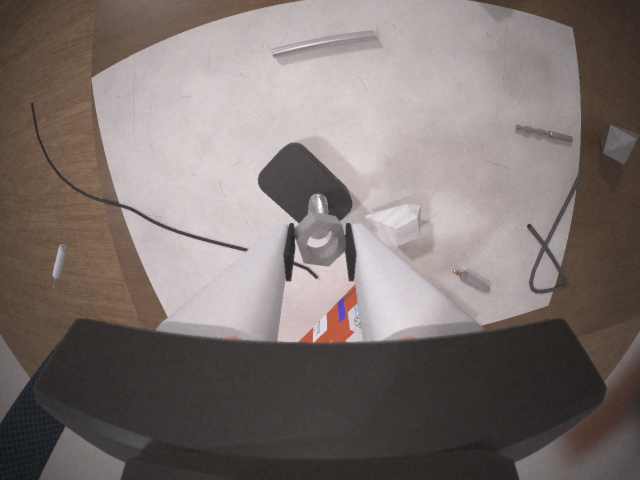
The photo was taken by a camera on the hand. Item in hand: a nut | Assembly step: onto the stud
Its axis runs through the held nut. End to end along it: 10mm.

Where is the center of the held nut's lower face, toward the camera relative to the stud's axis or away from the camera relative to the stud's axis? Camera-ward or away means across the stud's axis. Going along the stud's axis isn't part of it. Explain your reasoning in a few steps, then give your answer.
Leading end at x=317, y=234, stud at x=317, y=228
Gap along the axis ≈ 15.9 mm
Pushed straight on, it lands at x=317, y=220
Its miss has a component of 8.1 px toward the camera
Scale that way ≈ 1.9 px/mm
Offset = 8.1 / 1.9 = 4.3 mm
So: Toward
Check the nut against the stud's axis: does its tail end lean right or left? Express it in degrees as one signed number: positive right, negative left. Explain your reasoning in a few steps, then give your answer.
Leading end at x=317, y=234
10 mm back along its center line: x=322, y=244
If it were straight, that would be at x=317, y=244
The difference has a component of 5.4 px right
At about 2.5 px/mm, that's 5.4 / 2.5 = 2.2 mm
Its tail end leans asin(2.2 / 10) = 13° that way, so its leading end points left
So: 13
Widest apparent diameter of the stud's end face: 23 px
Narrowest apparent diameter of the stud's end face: 21 px
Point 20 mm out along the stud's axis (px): x=317, y=247
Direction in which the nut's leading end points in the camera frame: [-0.22, -0.42, 0.88]
